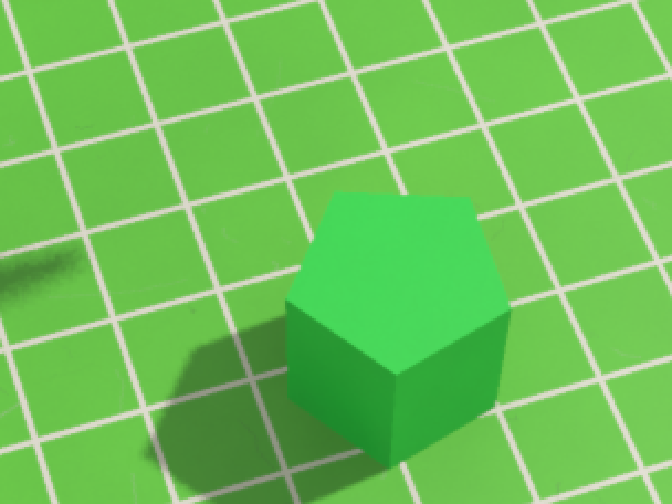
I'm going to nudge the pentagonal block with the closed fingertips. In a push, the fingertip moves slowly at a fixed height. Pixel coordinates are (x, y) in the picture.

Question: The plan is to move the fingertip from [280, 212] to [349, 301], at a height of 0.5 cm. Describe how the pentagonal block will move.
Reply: It slides along with almost no turn.
